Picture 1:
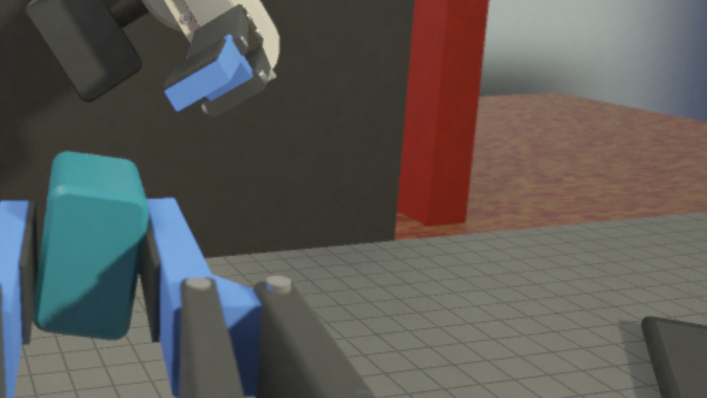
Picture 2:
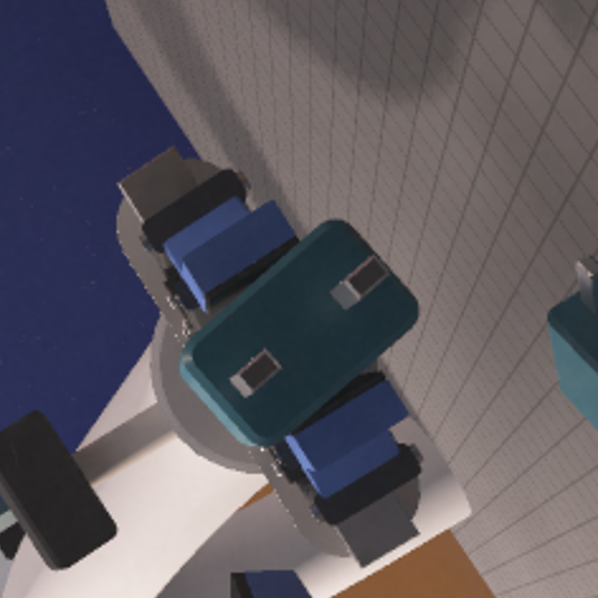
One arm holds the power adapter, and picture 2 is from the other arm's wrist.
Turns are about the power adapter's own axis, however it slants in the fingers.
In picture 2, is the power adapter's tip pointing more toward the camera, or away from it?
toward
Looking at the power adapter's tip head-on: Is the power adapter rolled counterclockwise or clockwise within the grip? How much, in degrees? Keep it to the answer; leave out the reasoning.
counterclockwise, 9°
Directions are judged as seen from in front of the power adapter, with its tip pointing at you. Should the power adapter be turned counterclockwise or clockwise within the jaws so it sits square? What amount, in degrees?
clockwise, 9°
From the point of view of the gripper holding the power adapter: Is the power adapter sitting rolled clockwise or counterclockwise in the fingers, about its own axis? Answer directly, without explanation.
clockwise
